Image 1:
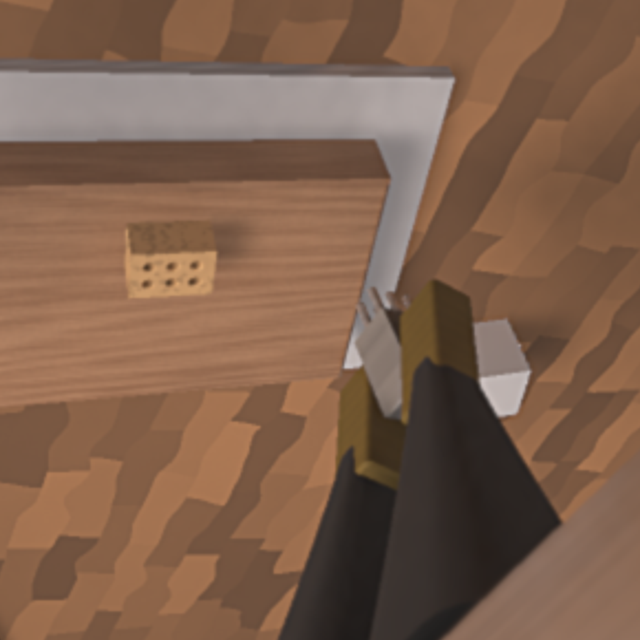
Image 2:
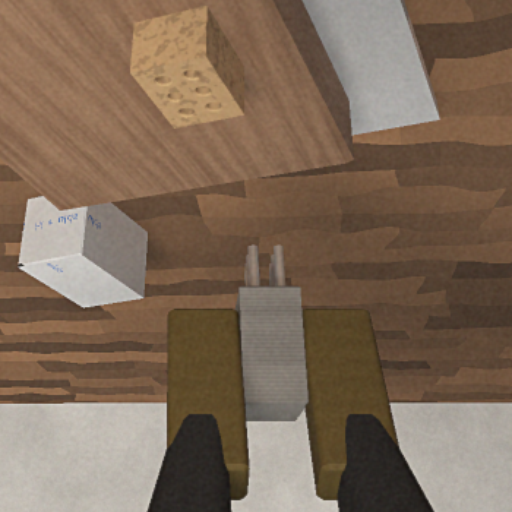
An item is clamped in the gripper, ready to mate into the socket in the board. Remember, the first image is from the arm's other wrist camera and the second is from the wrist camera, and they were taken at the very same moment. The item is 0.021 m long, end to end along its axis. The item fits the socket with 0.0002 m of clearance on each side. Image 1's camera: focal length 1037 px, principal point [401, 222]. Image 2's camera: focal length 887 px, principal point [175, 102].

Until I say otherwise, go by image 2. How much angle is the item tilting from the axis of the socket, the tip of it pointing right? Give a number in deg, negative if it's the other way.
-2

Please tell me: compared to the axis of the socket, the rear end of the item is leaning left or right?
right

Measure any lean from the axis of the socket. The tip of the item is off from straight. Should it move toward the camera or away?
away

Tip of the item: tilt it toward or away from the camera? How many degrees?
Away, 4°

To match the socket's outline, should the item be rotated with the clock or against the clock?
against

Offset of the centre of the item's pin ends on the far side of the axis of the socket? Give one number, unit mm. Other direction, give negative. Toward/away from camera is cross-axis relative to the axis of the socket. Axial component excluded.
31

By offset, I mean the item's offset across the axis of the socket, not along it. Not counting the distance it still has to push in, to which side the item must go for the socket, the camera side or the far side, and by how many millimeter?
To the camera side, 31 mm.

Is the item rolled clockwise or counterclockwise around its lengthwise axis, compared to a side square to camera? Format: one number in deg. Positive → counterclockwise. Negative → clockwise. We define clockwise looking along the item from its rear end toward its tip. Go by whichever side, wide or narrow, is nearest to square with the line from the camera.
-6
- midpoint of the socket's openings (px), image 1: [172, 275]
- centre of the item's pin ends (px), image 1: [383, 301]
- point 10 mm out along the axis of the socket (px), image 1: [180, 323]
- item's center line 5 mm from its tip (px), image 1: [393, 324]
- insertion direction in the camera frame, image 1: [-0.27, -0.67, 0.69]
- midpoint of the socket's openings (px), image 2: [189, 94]
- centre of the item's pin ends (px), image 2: [263, 255]
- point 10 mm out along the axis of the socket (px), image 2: [186, 169]
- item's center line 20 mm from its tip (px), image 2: [271, 403]
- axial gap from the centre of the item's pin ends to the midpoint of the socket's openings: 6 mm
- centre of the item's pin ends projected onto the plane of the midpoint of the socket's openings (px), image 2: [262, 214]
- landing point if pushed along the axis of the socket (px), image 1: [373, 273]

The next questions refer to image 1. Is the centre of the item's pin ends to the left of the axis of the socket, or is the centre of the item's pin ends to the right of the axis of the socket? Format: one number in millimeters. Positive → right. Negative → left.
30
